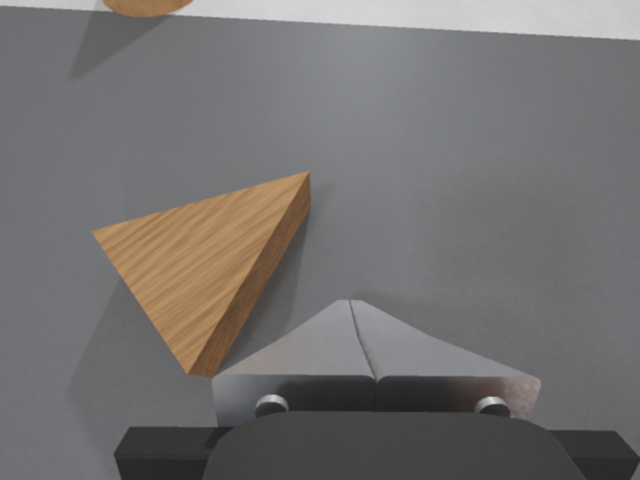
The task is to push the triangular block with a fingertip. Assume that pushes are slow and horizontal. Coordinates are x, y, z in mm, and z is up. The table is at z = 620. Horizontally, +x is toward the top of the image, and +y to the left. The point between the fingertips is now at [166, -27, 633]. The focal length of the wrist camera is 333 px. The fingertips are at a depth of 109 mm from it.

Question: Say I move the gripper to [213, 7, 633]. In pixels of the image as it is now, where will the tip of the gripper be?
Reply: [255, 185]

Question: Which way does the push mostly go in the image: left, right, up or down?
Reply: up

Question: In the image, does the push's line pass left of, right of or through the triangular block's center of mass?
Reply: Right of it

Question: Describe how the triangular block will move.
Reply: It slides, and turns counterclockwise by about 25° (seen from above).

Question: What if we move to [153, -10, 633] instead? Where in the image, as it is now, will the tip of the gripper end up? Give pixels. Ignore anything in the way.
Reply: [297, 346]

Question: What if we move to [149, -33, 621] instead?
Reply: [364, 365]

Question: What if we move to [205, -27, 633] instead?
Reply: [345, 203]

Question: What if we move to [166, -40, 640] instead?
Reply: [393, 302]
